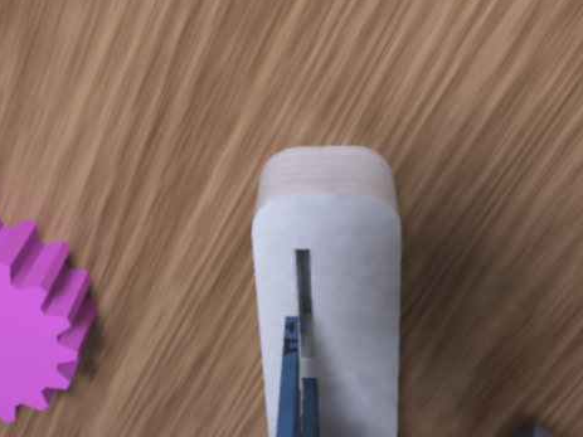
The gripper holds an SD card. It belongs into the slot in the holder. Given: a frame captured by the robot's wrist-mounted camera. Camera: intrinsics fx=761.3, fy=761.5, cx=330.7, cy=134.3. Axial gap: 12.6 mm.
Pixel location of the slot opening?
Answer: (305, 307)
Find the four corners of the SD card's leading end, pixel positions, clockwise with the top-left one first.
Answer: (285, 315), (298, 315), (300, 433), (288, 433)
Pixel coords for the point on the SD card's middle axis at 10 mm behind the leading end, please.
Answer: (291, 420)
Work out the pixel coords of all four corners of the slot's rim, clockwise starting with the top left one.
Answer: (295, 250), (309, 250), (314, 359), (301, 359)
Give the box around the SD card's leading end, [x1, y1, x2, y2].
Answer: [285, 315, 300, 433]
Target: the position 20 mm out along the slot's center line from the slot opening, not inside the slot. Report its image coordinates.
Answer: (301, 392)
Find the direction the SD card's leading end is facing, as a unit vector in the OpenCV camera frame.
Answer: [-0.01, -0.38, 0.93]
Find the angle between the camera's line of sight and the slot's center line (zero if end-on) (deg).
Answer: 40 deg
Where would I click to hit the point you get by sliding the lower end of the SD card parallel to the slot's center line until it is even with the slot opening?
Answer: (296, 324)
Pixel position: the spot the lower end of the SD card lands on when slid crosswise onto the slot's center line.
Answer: (303, 357)
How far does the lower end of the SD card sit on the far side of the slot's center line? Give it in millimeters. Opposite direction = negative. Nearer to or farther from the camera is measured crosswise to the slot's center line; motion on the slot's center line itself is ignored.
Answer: 4.1
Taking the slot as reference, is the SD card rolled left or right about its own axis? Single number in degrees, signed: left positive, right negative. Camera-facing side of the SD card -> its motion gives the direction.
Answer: -1
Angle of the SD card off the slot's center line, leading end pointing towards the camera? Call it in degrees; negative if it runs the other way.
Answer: -5
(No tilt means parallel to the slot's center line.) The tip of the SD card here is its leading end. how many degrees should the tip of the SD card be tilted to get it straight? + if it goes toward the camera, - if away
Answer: +5°
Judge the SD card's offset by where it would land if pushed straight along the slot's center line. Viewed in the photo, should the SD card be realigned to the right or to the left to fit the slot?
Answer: Right
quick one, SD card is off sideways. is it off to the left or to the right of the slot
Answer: to the left
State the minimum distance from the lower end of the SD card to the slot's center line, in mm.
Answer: 4.4 mm
